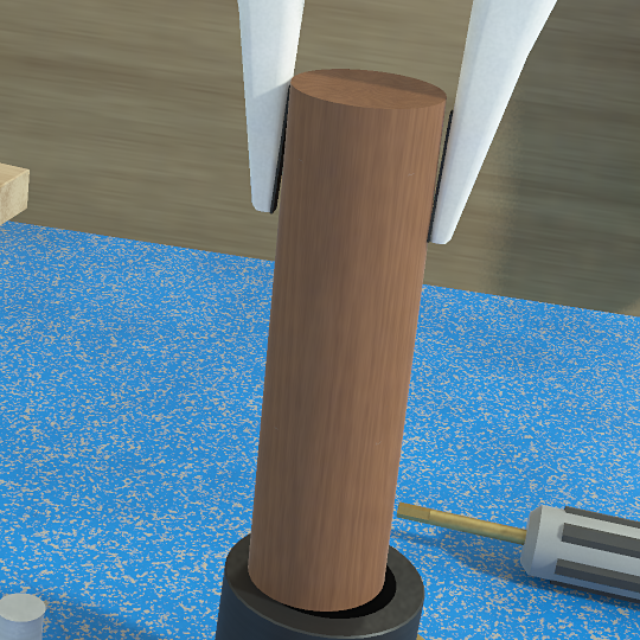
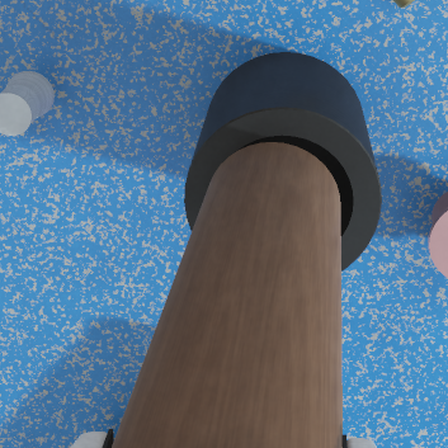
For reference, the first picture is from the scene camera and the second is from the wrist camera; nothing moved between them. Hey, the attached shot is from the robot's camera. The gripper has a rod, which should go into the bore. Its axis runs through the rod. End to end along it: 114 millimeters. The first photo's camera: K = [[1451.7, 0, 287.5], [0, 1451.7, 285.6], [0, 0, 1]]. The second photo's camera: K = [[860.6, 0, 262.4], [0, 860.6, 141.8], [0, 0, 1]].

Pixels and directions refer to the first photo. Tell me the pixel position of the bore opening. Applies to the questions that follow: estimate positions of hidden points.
(325, 575)

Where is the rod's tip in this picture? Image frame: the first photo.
(316, 571)

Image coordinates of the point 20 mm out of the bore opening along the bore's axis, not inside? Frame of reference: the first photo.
(337, 500)

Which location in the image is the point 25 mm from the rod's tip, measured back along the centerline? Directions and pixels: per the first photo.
(326, 476)

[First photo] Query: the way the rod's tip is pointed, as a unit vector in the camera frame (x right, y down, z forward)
[-0.09, 0.93, 0.37]

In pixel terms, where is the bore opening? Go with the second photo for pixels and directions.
(282, 202)

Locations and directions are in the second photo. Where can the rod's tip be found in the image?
(273, 205)

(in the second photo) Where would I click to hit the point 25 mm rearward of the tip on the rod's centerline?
(264, 253)

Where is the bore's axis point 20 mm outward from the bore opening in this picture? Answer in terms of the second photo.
(281, 239)

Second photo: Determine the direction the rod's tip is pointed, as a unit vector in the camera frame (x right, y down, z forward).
[0.08, -0.33, 0.94]

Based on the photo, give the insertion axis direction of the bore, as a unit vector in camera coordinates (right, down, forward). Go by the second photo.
[0.04, -0.33, 0.94]

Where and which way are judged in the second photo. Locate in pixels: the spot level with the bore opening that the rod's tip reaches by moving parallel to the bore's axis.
(273, 203)

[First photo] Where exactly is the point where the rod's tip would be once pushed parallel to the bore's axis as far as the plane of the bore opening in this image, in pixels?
(315, 574)

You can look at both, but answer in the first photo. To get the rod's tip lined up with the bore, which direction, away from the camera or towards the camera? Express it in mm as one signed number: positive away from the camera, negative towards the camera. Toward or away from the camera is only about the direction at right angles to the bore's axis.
0.3

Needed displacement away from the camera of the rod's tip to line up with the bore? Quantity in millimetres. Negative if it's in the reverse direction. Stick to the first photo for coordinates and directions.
0.3

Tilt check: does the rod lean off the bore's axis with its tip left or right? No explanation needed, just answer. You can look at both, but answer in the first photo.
right

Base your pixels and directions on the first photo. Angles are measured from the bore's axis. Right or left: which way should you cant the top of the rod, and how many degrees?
Right, 3 degrees

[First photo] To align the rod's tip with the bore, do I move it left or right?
right
